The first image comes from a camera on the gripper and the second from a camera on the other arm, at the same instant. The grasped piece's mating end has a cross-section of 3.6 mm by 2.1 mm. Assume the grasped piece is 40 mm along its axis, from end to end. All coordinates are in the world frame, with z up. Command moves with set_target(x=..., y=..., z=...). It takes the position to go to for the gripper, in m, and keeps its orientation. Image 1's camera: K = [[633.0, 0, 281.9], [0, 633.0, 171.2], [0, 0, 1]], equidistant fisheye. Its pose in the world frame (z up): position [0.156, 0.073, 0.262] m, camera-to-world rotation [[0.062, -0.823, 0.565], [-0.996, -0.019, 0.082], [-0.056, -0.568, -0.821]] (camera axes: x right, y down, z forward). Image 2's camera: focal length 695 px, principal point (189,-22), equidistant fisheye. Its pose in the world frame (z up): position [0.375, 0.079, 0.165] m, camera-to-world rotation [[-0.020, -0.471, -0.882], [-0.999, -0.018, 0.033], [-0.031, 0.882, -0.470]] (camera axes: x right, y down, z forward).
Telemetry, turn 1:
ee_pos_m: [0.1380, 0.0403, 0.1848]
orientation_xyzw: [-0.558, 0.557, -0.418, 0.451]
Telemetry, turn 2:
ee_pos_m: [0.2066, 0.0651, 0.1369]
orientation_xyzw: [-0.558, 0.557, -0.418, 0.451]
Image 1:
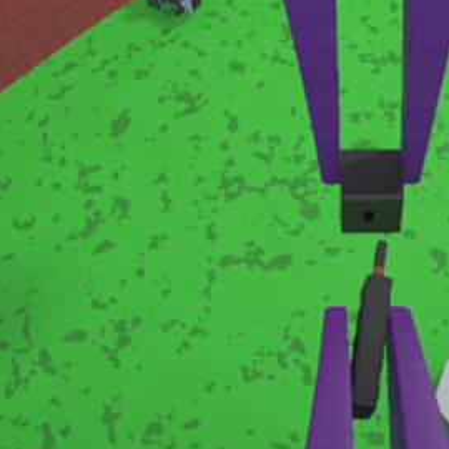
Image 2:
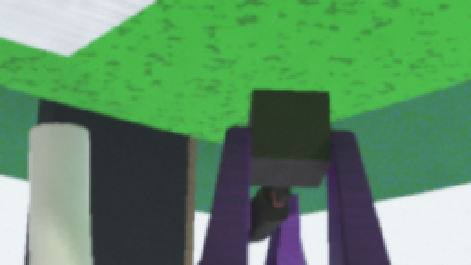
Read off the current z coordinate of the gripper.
0.1369

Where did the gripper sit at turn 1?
[0.1380, 0.0403, 0.1848]

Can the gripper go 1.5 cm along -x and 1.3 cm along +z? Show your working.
Now at [0.2066, 0.0651, 0.1369]
Move by [-0.0150, 0.0000, 0.0130]
x: 0.2066 - 0.0150 = 0.1916
y: 0.0651 + 0.0000 = 0.0651
z: 0.1369 + 0.0130 = 0.1499
Answer: set_target(x=0.1916, y=0.0651, z=0.1499)
